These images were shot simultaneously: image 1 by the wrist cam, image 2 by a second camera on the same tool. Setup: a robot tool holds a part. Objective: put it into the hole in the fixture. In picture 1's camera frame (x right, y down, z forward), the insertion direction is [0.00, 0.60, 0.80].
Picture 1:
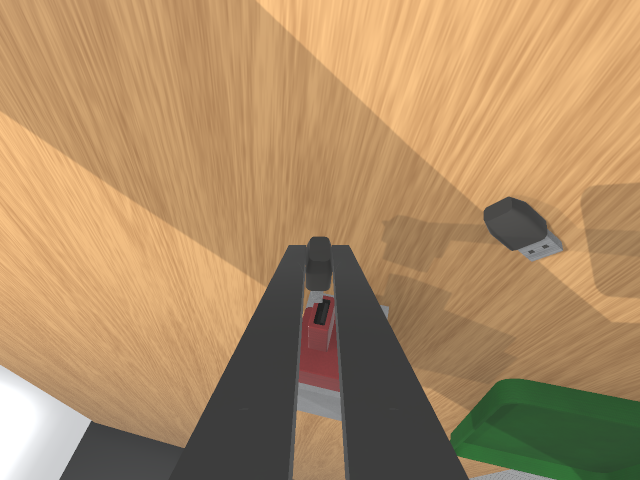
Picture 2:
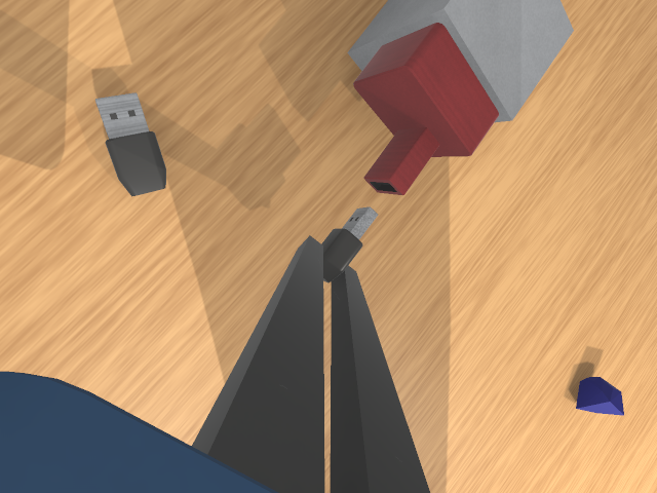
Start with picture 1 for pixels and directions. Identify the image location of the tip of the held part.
x=316, y=290
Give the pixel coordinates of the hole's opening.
x=322, y=311
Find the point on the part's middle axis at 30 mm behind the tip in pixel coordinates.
x=319, y=248
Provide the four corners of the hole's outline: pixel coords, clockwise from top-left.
x=319, y=298, x=330, y=300, x=324, y=325, x=313, y=323
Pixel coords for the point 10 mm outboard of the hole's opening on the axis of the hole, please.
x=322, y=300
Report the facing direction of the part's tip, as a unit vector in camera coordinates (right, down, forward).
[-0.04, 0.59, 0.81]
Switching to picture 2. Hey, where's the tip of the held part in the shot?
x=367, y=211
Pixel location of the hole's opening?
x=382, y=186
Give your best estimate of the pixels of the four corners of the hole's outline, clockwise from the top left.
x=368, y=181, x=389, y=182, x=397, y=192, x=377, y=190
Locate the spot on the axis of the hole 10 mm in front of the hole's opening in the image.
x=367, y=208
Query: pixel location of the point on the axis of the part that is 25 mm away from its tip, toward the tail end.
x=326, y=264
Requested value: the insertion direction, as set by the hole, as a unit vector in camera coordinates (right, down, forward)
[0.58, -0.80, 0.14]
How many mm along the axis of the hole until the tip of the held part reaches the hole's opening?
9 mm
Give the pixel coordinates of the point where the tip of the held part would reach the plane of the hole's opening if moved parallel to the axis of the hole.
x=381, y=192
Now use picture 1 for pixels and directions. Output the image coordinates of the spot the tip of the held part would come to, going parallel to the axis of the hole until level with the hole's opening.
x=316, y=301
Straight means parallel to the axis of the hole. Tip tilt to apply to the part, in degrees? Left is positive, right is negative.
-2°
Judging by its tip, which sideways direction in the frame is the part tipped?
Left
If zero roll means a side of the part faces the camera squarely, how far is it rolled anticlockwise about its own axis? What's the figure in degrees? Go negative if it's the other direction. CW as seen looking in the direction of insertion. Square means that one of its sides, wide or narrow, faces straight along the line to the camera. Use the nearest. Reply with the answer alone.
3
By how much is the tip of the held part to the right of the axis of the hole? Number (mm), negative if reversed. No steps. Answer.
-2
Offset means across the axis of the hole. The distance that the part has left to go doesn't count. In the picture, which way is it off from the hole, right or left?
left
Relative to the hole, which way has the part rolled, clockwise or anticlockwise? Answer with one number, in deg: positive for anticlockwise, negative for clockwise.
13
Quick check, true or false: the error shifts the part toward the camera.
False
